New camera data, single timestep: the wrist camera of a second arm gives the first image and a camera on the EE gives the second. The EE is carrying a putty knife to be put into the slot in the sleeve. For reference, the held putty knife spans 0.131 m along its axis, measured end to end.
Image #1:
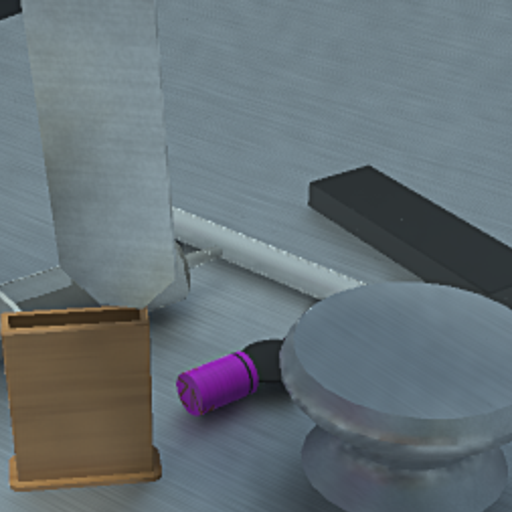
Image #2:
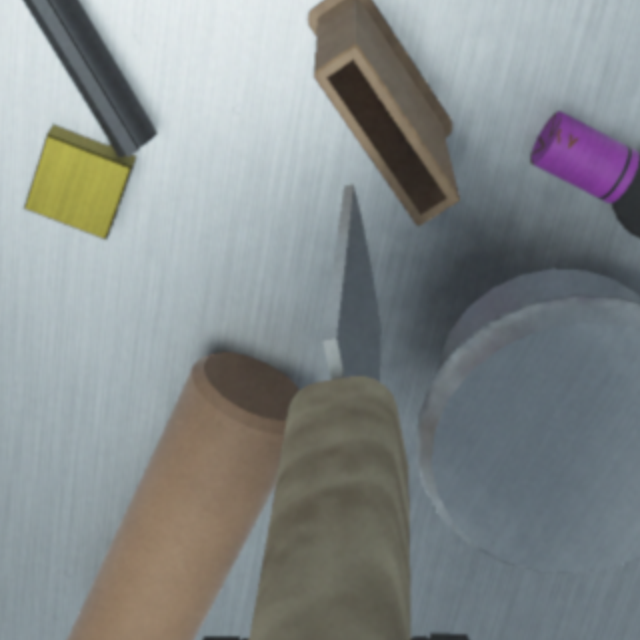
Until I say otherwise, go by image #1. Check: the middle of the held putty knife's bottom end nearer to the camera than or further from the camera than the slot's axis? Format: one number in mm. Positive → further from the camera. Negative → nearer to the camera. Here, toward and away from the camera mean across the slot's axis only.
-10.9

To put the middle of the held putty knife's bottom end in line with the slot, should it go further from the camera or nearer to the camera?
further

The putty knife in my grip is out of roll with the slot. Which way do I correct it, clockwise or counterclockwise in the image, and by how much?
Counterclockwise, by 23°.

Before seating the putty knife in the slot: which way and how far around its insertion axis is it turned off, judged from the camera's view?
clockwise 23°

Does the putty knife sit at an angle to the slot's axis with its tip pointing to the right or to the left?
right

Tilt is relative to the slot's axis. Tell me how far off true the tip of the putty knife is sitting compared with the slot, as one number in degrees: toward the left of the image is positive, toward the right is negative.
-3°

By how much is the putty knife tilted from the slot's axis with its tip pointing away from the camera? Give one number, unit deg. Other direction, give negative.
1
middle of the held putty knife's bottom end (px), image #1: x=122, y=305
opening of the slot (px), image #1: x=74, y=318
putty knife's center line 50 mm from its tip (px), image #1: x=95, y=67
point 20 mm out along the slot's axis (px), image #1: x=68, y=234
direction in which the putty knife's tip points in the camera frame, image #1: [0.04, 0.75, 0.65]
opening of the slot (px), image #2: x=388, y=139
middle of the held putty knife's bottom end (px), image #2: x=364, y=242
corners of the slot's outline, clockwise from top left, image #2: x=325, y=77, x=353, y=58, x=447, y=198, x=420, y=215
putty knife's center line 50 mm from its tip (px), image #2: x=354, y=375
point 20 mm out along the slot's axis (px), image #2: x=392, y=180
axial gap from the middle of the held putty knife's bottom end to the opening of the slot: 9.2 mm
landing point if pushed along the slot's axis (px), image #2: x=363, y=221
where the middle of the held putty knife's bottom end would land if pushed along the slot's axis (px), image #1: x=123, y=343

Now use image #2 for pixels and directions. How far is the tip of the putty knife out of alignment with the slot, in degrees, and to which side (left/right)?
2 degrees, right

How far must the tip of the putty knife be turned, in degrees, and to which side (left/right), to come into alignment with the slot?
2 degrees, left

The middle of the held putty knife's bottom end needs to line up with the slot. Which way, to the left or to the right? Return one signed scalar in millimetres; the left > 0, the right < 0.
-5.1

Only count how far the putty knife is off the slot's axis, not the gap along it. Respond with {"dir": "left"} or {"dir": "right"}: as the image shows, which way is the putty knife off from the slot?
{"dir": "left"}
